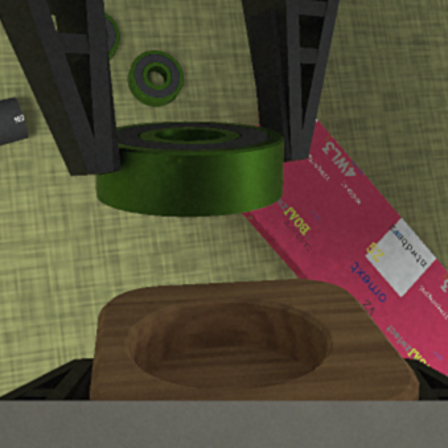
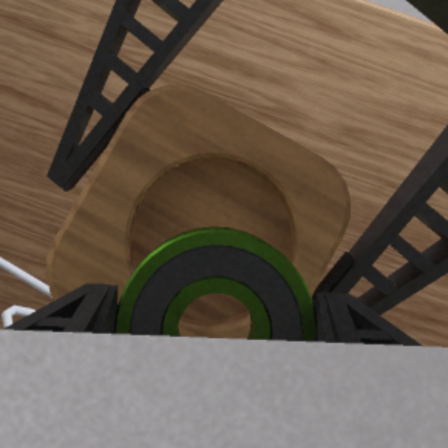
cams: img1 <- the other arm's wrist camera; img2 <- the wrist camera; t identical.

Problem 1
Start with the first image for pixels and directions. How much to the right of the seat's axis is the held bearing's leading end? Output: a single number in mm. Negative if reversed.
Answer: -4.8
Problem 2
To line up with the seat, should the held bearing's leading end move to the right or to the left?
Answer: right
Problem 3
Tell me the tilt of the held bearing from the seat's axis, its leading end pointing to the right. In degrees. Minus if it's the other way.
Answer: 0
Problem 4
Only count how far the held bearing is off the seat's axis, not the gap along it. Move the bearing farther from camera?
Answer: No
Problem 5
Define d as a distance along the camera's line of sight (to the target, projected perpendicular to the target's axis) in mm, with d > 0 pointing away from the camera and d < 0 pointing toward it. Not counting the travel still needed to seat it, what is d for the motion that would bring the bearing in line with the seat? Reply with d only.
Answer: -7.5
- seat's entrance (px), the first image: (229, 337)
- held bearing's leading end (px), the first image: (190, 191)
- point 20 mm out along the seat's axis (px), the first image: (230, 181)
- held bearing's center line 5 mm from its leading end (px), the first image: (190, 153)
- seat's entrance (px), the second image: (213, 241)
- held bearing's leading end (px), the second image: (214, 322)
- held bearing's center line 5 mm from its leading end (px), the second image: (215, 329)
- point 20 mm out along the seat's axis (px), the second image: (218, 252)
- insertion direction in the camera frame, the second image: [-0.05, 0.09, 0.99]
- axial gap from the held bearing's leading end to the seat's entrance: 16.9 mm
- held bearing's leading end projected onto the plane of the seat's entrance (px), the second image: (211, 303)
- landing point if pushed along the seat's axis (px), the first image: (192, 313)
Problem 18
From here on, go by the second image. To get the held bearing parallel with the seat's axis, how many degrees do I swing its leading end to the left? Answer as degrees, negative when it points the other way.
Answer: 0
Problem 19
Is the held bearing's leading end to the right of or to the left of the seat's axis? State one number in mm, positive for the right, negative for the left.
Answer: -0.4
